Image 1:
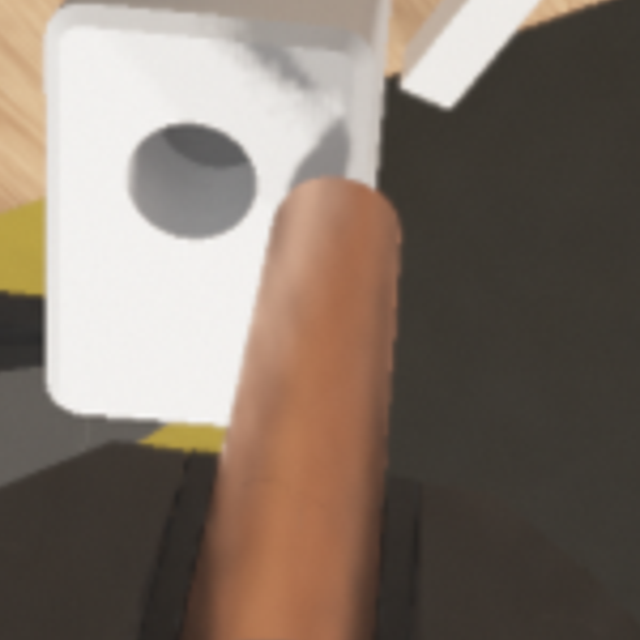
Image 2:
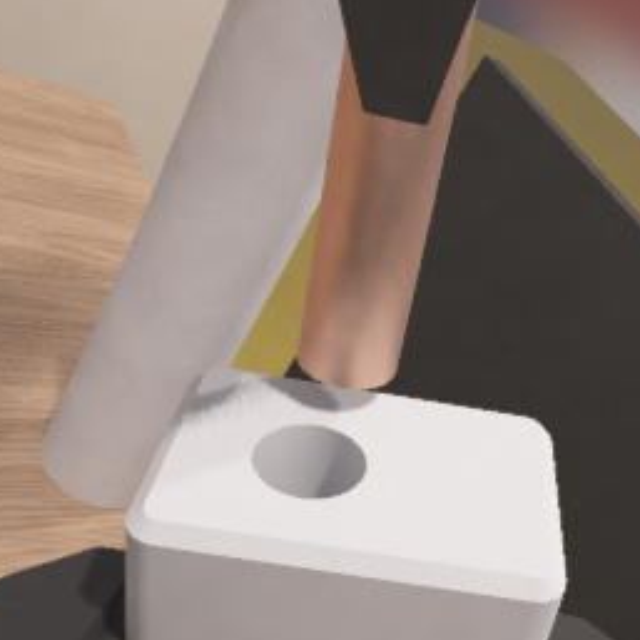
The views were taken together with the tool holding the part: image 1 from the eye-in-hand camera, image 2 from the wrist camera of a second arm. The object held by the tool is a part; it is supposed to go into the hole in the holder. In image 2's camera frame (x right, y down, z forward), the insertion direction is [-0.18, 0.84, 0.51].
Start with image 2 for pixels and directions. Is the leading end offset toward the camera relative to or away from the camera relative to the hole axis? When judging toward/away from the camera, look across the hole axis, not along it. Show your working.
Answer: Image 2: leading end at (347,360), hole at (310,460)
Image 1: leading end at (335,234), hole at (191,182)
Let g be the gap along the axis, d the offset away from image 2's camera, and s the offset to the right in image 2
s ≈ 2.3 mm
In image 2 it looks 10.7 mm out along the axis: 0.77 g + 0.64 d - 0.01 s = 10.7
In image 1 it looks 12.1 mm across the axis (right is positive): 0.94 d + 0.33 s = 12.1
Solving: g = 3.9 mm, d = 12.1 mm
Answer: away

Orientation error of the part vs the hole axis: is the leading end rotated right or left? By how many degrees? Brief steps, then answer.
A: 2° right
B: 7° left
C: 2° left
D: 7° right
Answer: Leading end at (347,360)
20 mm back along its center line: (380,183)
If it were straight, that would be at (373,183)
The difference has a component of 7.2 px right
At about 10.76 px/mm, that's 7.2 / 10.76 = 0.7 mm
Its rear end leans asin(0.7 / 20) = 2° that way, so its leading end points left
Answer: C

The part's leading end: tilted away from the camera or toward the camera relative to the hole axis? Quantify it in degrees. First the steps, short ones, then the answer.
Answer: If it were straight, the part would be seen about 56° from end-on
It's seen about 57° from end-on
Its rear end leans 57 - 56 = 1° away from the camera, so its leading end points toward the camera
Answer: toward, 1°

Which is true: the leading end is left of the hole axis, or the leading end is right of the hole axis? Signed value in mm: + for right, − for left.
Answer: 2.3
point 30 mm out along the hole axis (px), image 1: (113,393)
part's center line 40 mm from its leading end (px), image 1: (285,591)
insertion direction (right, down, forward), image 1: [-0.02, -0.39, 0.92]
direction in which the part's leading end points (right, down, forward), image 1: [-0.03, -0.42, 0.91]
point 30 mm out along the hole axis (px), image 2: (348,166)
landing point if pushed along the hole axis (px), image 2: (342,389)
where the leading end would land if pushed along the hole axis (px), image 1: (339,211)
